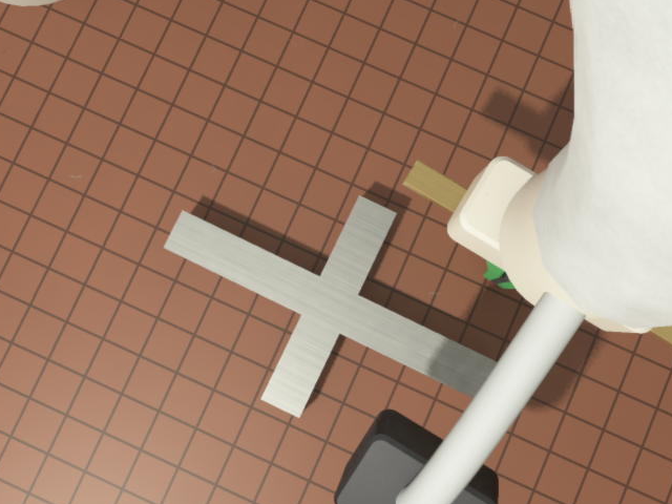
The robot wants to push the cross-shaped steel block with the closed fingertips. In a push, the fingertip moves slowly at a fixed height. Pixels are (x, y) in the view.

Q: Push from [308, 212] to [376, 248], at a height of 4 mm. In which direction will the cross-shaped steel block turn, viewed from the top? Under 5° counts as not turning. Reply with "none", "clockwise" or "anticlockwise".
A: clockwise

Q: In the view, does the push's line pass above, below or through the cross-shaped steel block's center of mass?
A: Above it

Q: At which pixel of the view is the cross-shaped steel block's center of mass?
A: [329, 305]
